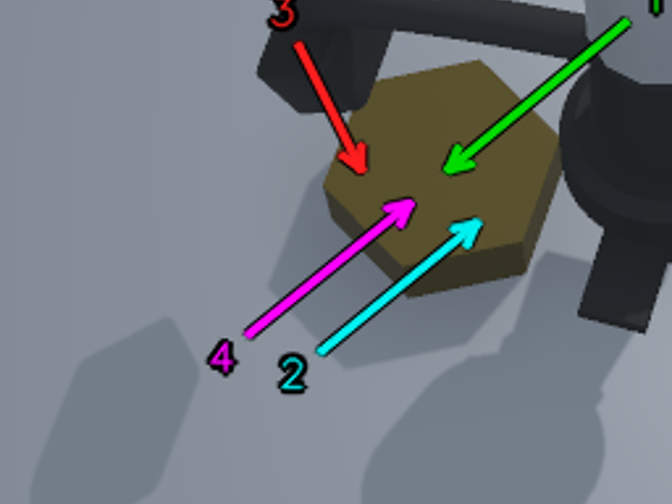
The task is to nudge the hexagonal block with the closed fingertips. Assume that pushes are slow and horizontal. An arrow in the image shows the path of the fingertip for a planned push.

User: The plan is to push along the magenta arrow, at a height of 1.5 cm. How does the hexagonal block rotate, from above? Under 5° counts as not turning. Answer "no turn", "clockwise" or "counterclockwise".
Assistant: no turn
